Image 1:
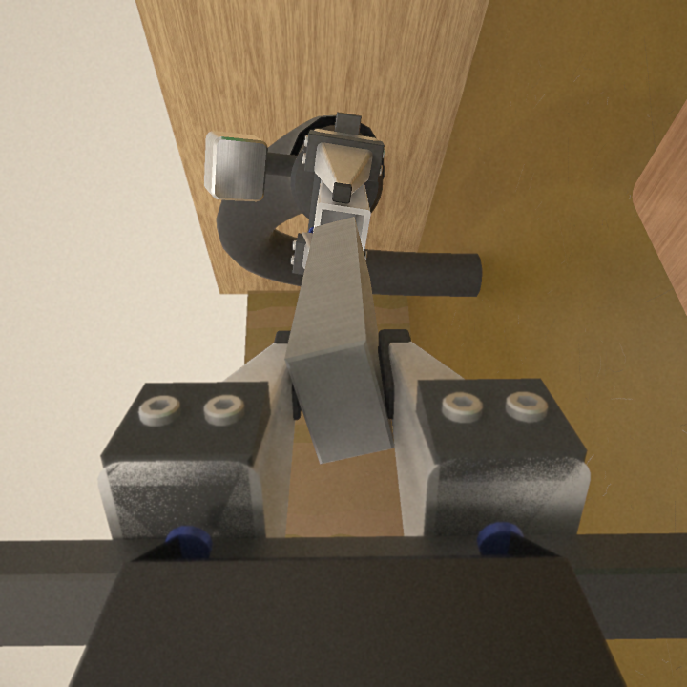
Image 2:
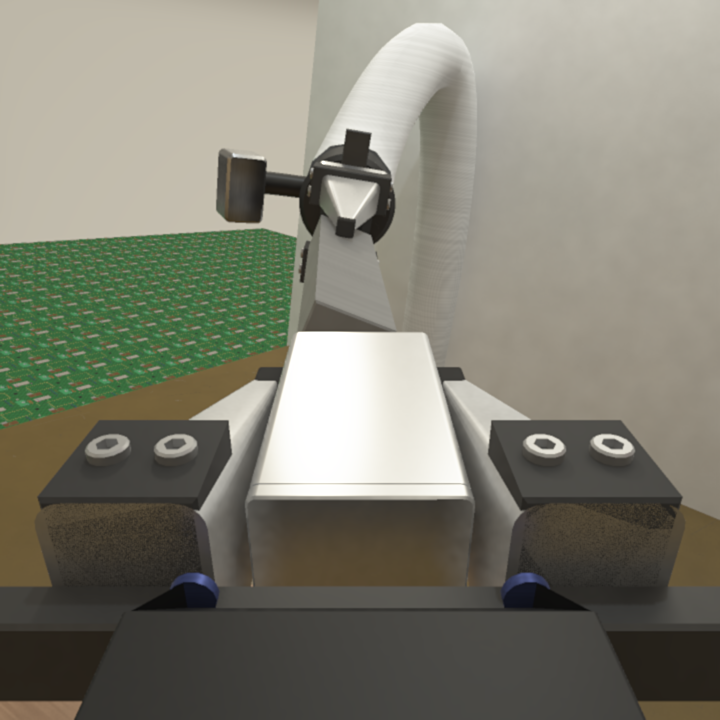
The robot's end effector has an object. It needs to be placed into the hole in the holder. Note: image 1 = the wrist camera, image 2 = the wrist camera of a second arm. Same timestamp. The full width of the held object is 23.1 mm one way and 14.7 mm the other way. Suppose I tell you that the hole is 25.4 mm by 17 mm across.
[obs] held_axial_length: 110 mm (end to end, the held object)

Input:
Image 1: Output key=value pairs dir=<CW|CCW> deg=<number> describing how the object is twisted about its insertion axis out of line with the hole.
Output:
dir=CCW deg=23
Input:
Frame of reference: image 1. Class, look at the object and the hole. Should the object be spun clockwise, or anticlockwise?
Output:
clockwise
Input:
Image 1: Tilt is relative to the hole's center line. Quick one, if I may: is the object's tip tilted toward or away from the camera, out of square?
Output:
Away
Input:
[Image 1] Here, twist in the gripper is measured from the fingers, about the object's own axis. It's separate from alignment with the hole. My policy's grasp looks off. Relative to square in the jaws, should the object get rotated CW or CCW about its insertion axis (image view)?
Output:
CW
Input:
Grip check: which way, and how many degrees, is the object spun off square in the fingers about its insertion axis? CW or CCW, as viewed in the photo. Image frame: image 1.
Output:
CCW 14°
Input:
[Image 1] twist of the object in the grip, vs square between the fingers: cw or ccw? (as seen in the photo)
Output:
ccw
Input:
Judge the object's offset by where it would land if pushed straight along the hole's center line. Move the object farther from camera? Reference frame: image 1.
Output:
Yes
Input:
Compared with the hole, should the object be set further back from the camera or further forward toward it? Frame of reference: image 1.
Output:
Further back
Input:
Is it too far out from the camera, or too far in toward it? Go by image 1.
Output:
Too far in toward the camera, 3.6 mm.
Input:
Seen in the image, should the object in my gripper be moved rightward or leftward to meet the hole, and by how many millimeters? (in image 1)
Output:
Leftward, 1.5 mm
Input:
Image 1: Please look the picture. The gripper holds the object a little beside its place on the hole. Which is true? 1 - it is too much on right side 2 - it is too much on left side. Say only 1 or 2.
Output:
1
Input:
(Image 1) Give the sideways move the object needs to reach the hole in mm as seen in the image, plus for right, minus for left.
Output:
-1.5 mm
